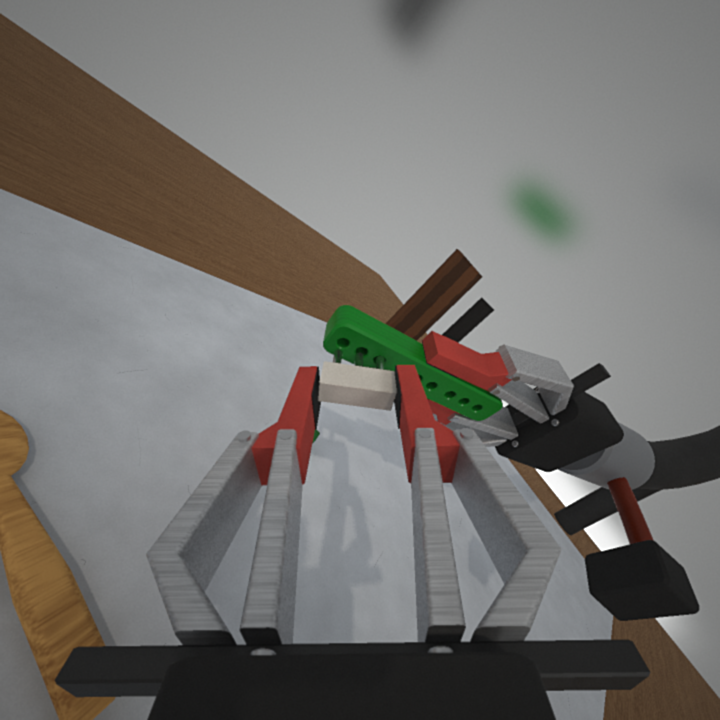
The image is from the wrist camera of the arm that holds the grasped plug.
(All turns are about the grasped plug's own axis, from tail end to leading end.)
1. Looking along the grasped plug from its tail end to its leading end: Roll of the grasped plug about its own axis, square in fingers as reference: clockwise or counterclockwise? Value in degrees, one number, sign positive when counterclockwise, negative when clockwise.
-9.4
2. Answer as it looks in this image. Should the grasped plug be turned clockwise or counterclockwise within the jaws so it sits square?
counterclockwise
